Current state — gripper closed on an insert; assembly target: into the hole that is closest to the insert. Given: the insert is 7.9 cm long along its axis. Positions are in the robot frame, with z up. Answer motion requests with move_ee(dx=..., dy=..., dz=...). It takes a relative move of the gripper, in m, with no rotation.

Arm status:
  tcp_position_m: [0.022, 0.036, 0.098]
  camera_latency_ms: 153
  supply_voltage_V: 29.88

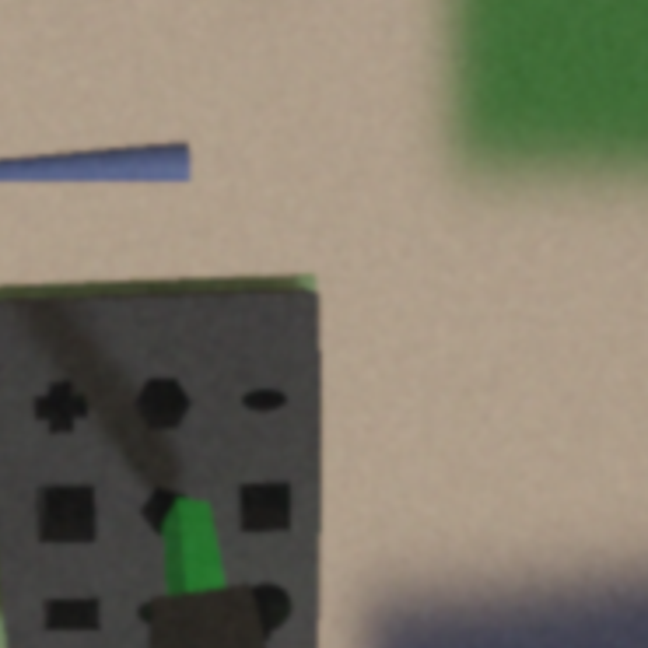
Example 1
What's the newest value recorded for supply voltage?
29.88 V
